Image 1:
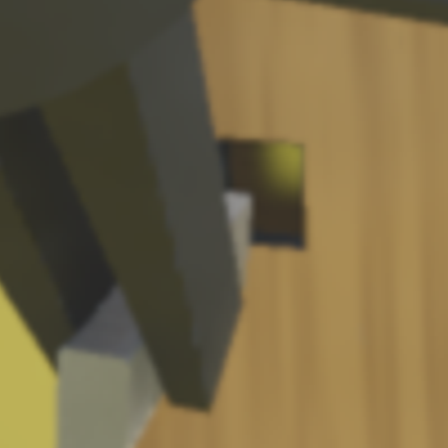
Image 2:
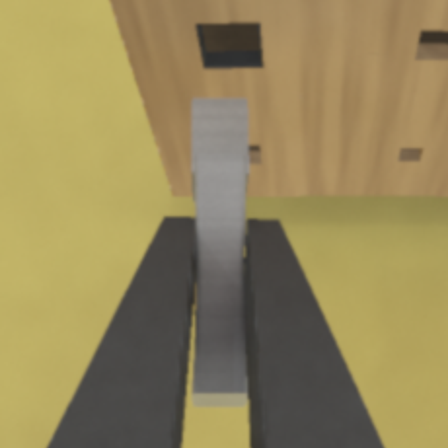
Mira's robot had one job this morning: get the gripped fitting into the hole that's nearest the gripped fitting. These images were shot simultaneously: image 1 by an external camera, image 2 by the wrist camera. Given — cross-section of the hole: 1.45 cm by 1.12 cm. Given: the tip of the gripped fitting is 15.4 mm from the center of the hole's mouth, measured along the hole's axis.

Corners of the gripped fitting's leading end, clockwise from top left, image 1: [182, 184], [250, 196], [245, 281], [178, 269]
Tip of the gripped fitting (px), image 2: [219, 114]
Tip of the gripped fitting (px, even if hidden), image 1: [214, 233]
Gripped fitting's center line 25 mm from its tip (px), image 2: [219, 241]
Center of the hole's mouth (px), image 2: [230, 46]
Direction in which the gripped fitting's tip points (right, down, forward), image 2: [0.01, -0.95, 0.31]
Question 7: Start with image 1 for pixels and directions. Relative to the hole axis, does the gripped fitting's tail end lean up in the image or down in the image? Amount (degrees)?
3 degrees down
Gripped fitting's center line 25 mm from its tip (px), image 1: [158, 313]
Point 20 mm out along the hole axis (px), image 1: [215, 248]
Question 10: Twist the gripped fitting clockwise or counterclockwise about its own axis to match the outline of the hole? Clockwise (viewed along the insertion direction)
Counterclockwise
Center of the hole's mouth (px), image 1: [262, 193]
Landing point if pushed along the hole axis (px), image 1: [249, 191]
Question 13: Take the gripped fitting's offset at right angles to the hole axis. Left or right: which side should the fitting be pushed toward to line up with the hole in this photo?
right
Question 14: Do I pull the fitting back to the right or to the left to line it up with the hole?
right
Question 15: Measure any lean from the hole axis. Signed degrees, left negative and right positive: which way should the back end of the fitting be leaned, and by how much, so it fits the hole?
-2°
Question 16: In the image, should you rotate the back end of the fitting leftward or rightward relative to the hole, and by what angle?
Leftward, 2°
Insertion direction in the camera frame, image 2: [0.04, -0.94, 0.35]
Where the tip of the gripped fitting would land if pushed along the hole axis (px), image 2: [221, 46]
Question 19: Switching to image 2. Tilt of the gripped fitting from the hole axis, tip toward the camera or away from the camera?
Toward
